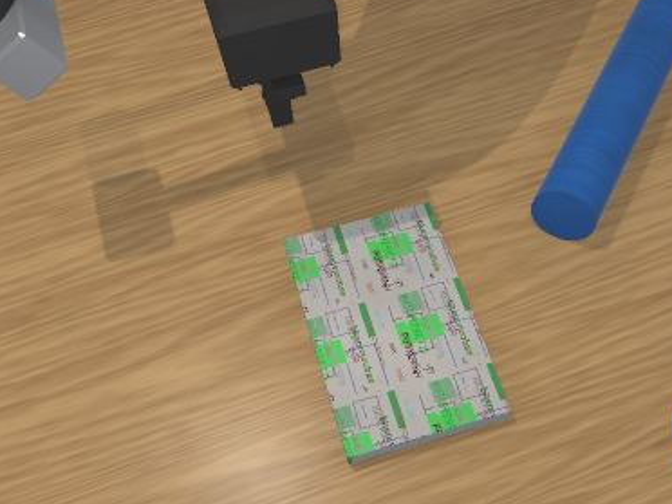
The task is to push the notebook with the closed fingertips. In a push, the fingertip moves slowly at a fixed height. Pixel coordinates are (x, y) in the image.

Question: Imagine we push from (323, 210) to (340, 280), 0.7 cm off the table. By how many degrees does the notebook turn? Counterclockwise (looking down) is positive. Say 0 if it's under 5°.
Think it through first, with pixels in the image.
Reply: In the image, it goes mostly down.
The center of mass is at (391, 325).
The push's line passes left of the center of mass.
Pushing down, left of the center of mass, turns it counterclockwise.
Answer: 8
